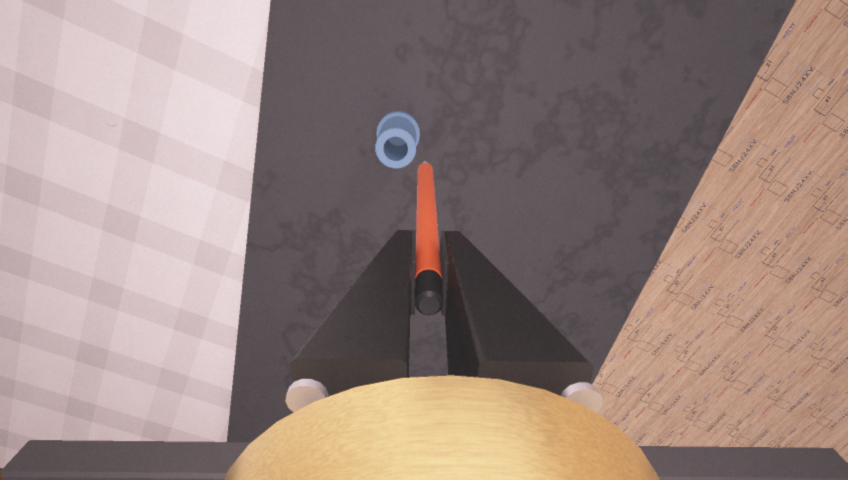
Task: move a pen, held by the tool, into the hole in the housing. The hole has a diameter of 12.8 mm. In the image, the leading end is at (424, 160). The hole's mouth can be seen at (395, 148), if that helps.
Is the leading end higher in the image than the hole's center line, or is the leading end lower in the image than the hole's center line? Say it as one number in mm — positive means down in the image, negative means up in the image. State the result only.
4
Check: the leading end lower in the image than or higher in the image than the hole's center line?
lower
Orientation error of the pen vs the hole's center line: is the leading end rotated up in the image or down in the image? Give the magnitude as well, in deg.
0°
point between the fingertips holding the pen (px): (427, 254)
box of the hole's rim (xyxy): [383, 136, 407, 160]
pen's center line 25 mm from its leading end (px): (425, 175)
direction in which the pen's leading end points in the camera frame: [-0.01, -0.43, 0.90]
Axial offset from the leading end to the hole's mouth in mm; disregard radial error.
Hard to tell when looking along the axis: roughly 0 to 22 mm. A look from the side would settle it.
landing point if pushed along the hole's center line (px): (424, 155)
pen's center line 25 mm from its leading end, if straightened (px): (425, 175)
